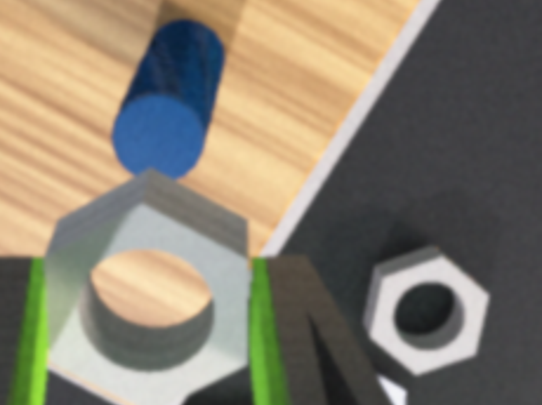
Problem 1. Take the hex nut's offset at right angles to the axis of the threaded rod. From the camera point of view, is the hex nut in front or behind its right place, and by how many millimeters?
Behind, 1.6 mm
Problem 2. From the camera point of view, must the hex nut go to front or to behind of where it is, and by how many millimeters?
To front, 1.6 mm
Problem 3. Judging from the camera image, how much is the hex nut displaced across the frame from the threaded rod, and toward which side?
3.3 mm toward the right
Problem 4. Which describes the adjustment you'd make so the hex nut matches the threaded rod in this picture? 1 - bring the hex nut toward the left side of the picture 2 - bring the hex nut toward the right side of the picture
1
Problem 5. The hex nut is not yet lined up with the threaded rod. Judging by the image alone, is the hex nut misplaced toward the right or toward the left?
Toward the right
